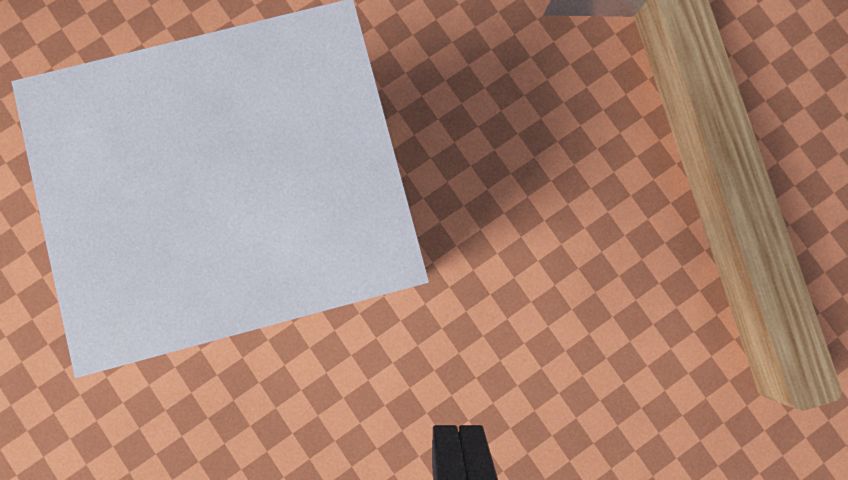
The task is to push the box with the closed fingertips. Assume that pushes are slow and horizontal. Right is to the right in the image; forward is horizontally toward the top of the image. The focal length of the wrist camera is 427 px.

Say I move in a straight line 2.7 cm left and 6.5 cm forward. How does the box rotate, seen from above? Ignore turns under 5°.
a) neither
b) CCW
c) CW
b

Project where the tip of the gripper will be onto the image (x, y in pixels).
(371, 235)

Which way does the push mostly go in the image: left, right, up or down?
up

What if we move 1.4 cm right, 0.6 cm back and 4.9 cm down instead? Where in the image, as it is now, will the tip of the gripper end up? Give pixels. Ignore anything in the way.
(479, 411)

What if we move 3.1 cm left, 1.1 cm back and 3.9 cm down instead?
(371, 433)

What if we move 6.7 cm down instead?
(443, 385)

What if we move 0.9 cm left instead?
(429, 444)
